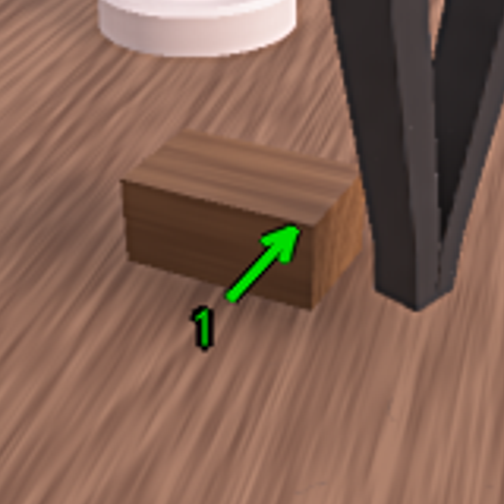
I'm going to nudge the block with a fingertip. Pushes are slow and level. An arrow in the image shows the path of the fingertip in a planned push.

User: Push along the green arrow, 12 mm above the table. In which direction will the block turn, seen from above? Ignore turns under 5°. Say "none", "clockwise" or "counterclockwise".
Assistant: counterclockwise
